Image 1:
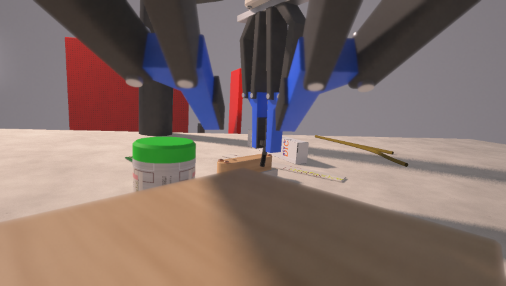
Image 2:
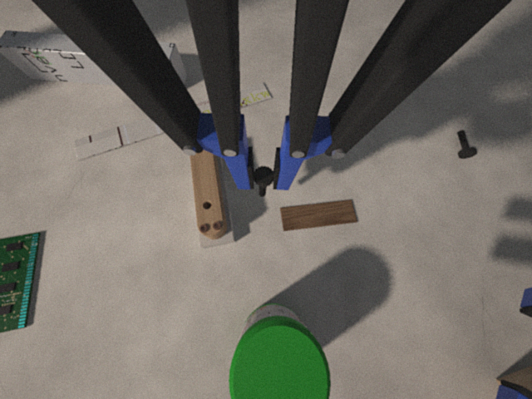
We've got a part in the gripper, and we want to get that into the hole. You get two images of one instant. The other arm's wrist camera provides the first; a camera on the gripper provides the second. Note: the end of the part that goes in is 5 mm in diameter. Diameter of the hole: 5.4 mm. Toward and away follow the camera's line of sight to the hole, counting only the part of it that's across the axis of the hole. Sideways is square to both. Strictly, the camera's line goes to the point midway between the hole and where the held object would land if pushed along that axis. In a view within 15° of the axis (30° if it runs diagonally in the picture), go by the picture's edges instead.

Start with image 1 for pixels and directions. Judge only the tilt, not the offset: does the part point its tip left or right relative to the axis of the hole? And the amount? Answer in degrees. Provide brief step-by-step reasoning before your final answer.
Tip at (262, 166)
10 mm back along its center line: (264, 156)
If it were straight, that would be at (262, 155)
The difference has a component of 1.3 px right
At about 1.08 px/mm, that's 1.3 / 1.08 = 1.2 mm
Its top leans asin(1.2 / 10) = 7° that way, so its tip points left
Answer: left, 7°
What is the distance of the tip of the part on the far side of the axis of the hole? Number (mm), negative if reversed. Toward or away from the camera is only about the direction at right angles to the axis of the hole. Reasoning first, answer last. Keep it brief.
Image 1: tip at (262, 166), hole at (235, 159)
Image 2: tip at (262, 193), hole at (207, 205)
Let g be the gap along the axis, d the offset away from image 1's camera, and s the offset to the right in image 1
s ≈ 26.6 mm
In image 1 it looks -4.9 mm out along the axis: 0.97 g + 0.23 d - 0.01 s = -4.9
In image 2 it looks -16.1 mm out along the axis: 0.38 g + 0.89 d + 0.25 s = -16.1
Solving: g = 1.4 mm, d = -26.2 mm
Answer: -26.2
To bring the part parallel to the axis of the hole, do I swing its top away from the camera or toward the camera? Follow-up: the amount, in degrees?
toward, 2°
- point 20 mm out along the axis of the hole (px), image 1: (236, 140)
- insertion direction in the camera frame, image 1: [-0.06, 0.98, 0.16]
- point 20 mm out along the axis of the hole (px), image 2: (198, 194)
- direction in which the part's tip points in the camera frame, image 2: [-0.06, 0.44, 0.90]
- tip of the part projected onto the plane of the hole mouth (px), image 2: (262, 194)
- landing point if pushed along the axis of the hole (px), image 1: (261, 167)
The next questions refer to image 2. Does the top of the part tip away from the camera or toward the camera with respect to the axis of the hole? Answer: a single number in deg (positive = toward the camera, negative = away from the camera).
-5
